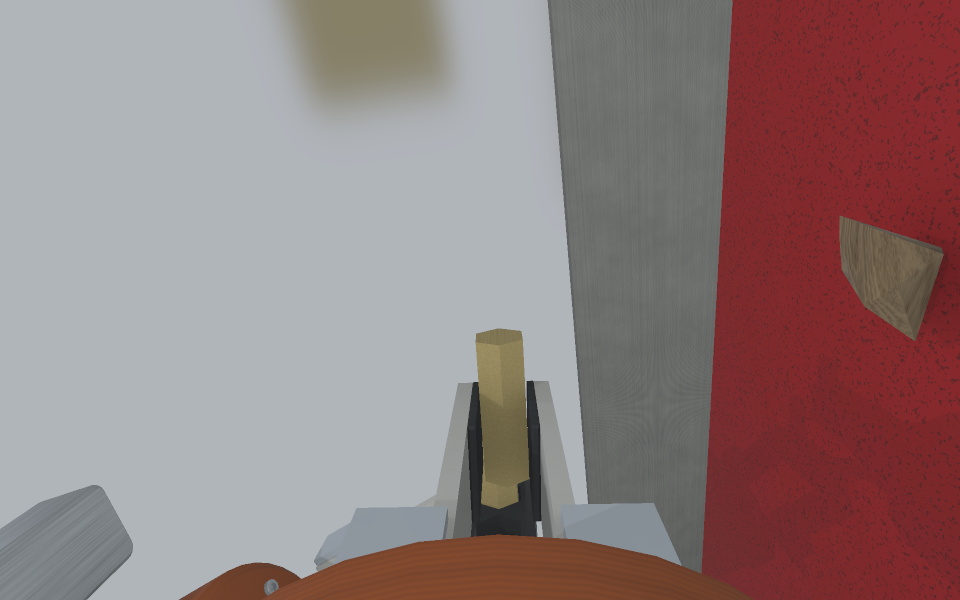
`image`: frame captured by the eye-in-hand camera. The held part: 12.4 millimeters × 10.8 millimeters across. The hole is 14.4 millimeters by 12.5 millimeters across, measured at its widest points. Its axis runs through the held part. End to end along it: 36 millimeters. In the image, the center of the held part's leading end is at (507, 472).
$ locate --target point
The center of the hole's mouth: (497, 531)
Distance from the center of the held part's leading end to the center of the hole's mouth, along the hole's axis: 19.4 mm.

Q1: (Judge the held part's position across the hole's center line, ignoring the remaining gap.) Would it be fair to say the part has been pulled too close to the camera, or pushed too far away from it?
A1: pulled
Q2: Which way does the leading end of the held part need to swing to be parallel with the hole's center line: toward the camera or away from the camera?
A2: Toward
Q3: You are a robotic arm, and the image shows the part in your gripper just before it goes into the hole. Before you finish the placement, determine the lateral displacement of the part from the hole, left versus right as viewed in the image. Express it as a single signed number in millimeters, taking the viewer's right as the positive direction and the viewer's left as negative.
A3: +3.9 mm
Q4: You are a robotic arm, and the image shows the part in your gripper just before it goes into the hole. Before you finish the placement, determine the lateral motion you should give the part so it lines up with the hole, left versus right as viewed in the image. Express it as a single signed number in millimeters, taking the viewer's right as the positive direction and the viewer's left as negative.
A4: -3.9 mm
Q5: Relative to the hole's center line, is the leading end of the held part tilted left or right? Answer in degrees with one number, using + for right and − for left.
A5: -2
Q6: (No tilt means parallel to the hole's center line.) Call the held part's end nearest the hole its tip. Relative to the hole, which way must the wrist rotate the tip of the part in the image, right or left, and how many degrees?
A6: Right, 2 degrees
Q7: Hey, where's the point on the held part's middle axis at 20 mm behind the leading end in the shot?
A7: (502, 398)
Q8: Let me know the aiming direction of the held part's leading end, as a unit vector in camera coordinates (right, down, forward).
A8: [0.06, 0.97, 0.24]
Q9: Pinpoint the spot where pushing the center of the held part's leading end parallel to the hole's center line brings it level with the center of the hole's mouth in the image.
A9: (513, 542)
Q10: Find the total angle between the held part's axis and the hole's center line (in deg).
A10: 4°
